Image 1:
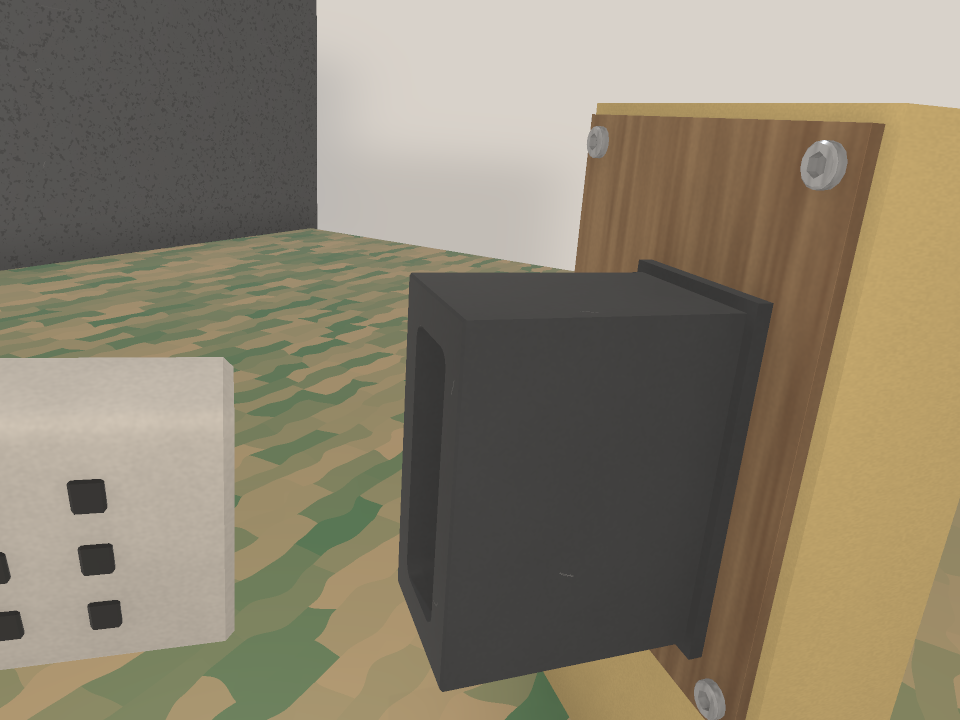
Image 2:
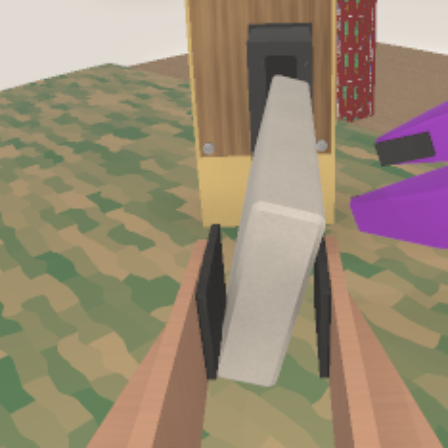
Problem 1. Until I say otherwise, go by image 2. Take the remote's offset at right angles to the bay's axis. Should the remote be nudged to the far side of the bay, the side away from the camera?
No
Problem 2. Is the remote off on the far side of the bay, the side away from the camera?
Yes
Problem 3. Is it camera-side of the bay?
No.
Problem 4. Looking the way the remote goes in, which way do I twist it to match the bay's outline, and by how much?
Counterclockwise, 15°
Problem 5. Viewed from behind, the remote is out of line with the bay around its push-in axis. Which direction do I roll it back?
Counterclockwise
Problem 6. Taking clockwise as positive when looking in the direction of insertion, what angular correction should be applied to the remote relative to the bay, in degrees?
-15°
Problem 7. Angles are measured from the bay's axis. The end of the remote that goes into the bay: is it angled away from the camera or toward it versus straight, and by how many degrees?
Away from the camera, 2°
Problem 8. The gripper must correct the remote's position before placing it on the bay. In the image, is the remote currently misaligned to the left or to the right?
To the left
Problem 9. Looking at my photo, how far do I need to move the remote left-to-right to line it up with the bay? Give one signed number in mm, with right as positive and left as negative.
+0.8 mm
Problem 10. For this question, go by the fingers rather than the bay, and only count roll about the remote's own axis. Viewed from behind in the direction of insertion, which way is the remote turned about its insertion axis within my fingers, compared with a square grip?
Clockwise
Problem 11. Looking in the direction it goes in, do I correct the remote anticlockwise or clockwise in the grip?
anticlockwise
